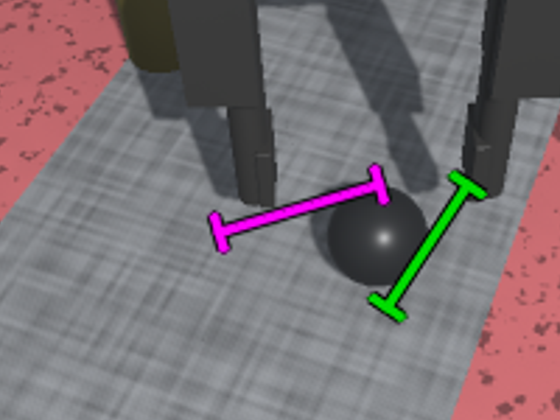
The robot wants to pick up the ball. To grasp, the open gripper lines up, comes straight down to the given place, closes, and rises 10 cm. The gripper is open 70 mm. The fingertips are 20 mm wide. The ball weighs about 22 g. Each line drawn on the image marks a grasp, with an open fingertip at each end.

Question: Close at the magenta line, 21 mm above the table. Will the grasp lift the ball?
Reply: No
